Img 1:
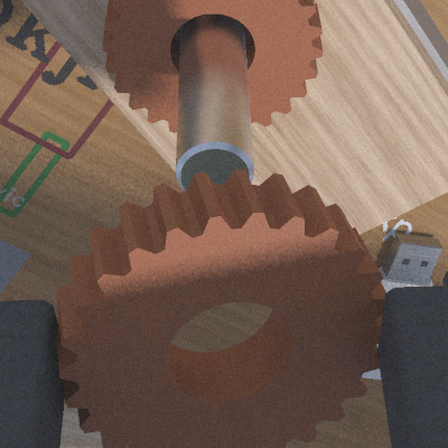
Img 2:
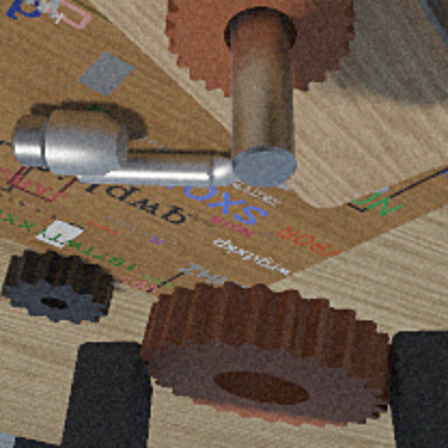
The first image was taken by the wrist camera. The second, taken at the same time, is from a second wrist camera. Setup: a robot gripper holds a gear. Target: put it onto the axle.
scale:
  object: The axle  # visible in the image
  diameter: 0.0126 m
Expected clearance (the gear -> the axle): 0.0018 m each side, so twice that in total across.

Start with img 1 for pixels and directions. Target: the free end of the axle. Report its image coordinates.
[214, 176]

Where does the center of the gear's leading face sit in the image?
[215, 304]

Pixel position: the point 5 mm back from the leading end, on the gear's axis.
[223, 330]

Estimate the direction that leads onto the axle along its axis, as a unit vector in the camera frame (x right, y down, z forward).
[0.00, -0.58, 0.81]

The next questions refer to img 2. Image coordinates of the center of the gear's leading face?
[270, 335]

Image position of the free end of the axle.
[264, 170]

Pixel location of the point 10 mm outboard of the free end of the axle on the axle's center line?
[265, 213]

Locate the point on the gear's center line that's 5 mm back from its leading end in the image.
[265, 363]

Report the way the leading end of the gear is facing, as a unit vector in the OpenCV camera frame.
[0.18, -0.85, 0.50]

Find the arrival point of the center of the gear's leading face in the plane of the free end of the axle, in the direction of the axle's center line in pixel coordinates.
[266, 184]

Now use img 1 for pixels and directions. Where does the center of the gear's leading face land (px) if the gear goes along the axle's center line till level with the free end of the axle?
[212, 153]

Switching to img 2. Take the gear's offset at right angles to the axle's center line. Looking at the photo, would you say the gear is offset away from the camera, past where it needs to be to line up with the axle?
Yes

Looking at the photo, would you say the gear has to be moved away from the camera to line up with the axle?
No

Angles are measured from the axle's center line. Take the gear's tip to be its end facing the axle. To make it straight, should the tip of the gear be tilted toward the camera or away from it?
The tip should be tilted 6° away from the camera.

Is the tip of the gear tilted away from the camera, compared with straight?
No
